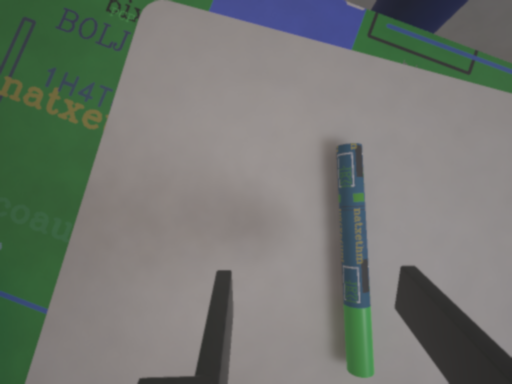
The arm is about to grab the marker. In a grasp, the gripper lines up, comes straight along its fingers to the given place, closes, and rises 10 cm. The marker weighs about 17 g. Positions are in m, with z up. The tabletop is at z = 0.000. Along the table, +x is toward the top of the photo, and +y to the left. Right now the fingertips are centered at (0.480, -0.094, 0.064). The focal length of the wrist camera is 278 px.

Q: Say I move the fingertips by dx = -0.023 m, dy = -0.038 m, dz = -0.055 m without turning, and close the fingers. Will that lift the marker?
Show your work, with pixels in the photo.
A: Open fingertips: (300, 301) and (411, 298)
Their height above the table: 0.009 m
Way in: clear.
The fingers overlap it by 0.012 m from their tips.
Width at the pads: 0.015 m
Once gripped, the pads press on it head-on.
Weight: about 17 g
Center of mass: (354, 255)
The pads can hold that.
Answer: Yes.

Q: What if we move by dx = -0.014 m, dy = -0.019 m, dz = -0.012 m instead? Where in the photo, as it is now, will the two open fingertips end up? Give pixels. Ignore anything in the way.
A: (276, 312) and (424, 308)

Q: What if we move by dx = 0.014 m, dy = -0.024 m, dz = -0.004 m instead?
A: (287, 255) and (443, 251)

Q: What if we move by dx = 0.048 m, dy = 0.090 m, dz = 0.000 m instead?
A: (25, 177) and (187, 174)

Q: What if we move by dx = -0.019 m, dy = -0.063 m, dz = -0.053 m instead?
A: (341, 296) and (453, 293)
